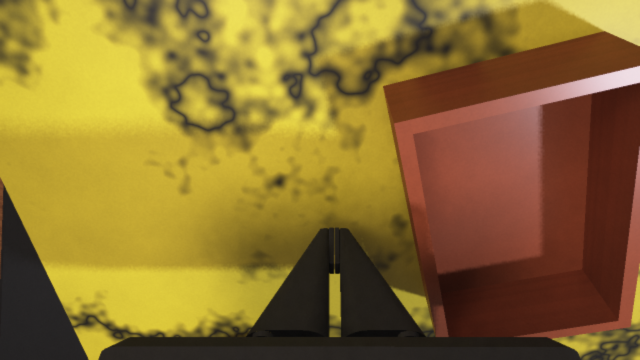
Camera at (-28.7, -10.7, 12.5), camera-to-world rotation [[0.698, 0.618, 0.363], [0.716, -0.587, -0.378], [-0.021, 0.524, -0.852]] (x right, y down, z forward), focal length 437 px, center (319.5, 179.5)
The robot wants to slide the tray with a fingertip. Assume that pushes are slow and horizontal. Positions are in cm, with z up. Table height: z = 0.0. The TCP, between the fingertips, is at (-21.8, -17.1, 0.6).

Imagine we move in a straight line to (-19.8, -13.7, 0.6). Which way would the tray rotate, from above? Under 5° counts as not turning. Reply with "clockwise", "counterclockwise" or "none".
none
